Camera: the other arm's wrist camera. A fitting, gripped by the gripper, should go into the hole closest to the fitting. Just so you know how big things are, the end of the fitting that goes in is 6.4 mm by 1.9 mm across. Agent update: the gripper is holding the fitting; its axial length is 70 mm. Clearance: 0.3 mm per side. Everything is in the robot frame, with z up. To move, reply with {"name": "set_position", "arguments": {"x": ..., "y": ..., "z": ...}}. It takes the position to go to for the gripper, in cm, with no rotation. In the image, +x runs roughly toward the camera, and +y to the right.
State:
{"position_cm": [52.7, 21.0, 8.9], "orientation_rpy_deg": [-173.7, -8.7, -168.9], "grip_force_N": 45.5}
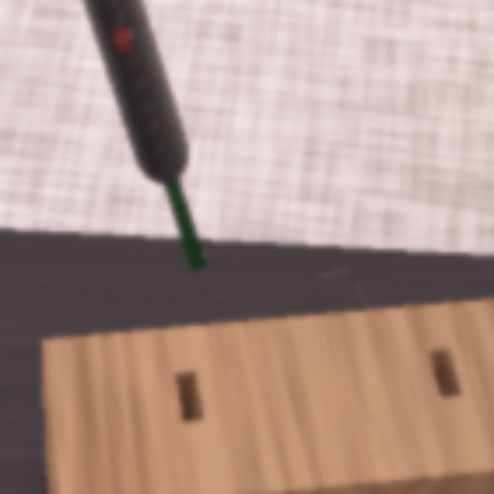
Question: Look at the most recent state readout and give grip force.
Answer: 45.5 N
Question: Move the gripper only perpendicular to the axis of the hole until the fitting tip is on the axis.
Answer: {"name": "set_position", "arguments": {"x": 53.0, "y": 21.0, "z": 8.9}}
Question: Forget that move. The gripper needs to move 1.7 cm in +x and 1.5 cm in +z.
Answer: {"name": "set_position", "arguments": {"x": 54.4, "y": 21.0, "z": 10.4}}
